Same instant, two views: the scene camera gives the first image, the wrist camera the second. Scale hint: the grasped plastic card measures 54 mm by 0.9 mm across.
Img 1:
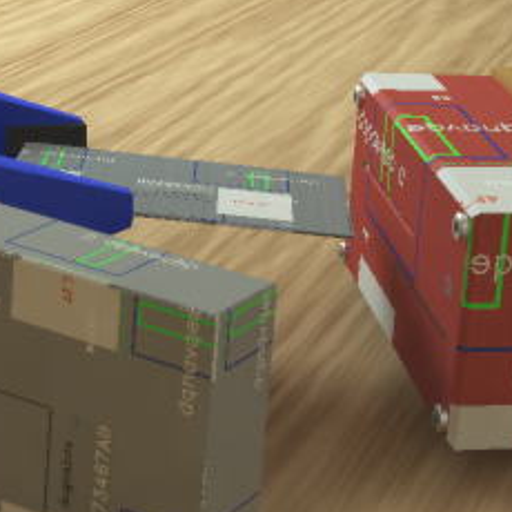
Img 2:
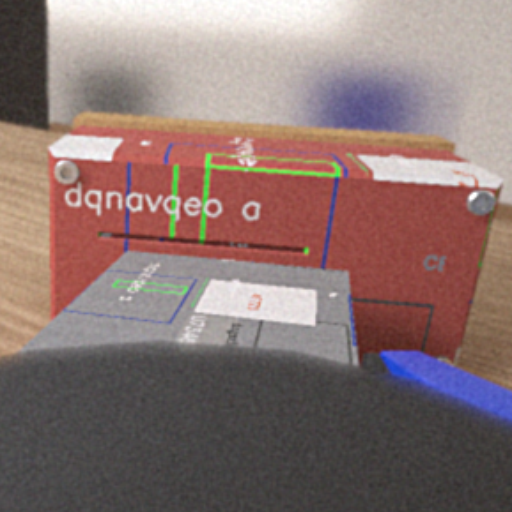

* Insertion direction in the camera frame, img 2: [0.09, -0.33, 0.94]
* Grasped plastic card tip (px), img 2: (232, 262)

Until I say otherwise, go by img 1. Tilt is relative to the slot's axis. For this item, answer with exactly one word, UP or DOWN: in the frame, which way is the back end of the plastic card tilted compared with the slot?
UP

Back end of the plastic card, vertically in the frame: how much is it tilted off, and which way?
6°, up
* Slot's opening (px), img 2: (201, 243)

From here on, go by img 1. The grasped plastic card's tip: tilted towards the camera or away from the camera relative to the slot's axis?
Towards

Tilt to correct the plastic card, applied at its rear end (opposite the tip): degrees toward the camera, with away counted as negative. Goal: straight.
9°
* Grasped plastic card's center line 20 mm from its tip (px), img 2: (219, 290)
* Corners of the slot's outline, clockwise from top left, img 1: (364, 162), (411, 229), (411, 234), (364, 166)
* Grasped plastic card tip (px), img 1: (349, 206)
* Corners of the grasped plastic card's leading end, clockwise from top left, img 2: (132, 251), (341, 270), (341, 273), (132, 254)
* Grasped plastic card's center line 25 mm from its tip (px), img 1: (253, 195)
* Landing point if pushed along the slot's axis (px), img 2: (231, 245)
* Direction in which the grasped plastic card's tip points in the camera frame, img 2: [0.26, -0.27, 0.93]
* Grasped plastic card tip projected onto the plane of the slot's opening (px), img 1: (394, 206)
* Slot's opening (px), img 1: (386, 196)

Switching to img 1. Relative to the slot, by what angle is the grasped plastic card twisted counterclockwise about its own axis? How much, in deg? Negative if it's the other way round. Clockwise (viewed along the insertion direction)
3
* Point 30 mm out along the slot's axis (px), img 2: (198, 289)

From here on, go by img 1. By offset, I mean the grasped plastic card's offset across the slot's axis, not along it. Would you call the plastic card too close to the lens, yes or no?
Yes

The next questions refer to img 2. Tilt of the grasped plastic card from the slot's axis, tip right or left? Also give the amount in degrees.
10 deg right

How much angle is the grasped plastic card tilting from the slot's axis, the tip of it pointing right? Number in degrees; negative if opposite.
10
